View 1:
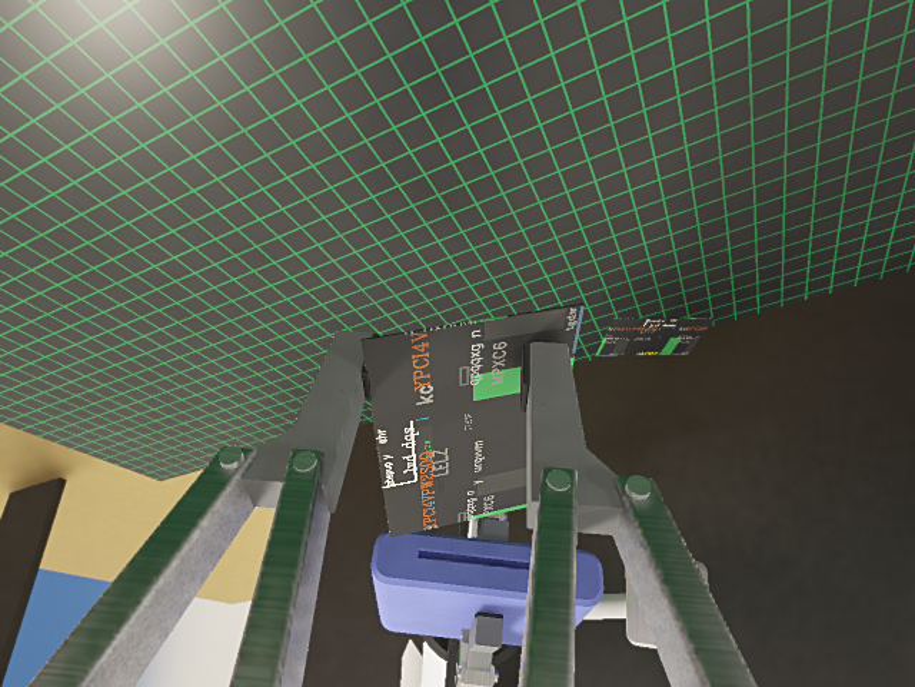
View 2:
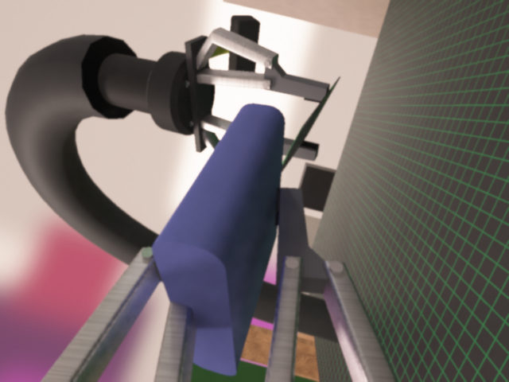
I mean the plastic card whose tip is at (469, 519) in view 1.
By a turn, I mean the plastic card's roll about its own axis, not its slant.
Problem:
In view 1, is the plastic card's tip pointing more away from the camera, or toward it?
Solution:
Away

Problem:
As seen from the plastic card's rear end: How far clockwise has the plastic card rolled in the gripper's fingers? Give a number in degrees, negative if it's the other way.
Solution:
-19

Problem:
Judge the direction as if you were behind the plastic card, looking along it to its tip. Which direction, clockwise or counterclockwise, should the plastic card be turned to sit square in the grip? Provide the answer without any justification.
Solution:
Clockwise

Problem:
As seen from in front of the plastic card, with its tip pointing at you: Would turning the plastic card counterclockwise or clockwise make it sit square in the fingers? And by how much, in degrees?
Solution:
19° counterclockwise
